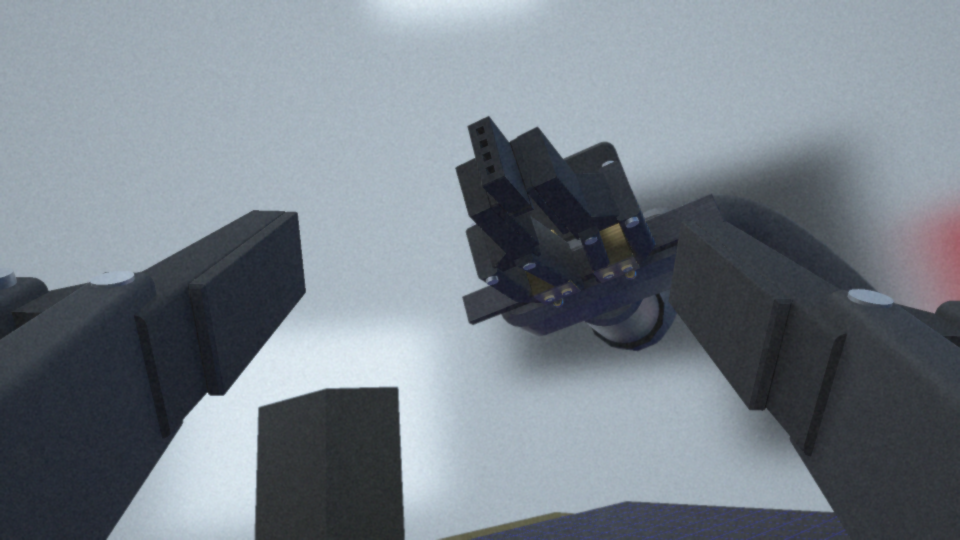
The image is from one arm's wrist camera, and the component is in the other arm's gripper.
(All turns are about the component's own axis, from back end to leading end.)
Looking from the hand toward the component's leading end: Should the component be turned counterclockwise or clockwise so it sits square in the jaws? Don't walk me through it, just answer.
Clockwise

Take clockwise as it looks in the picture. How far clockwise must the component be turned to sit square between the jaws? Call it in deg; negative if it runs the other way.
-3
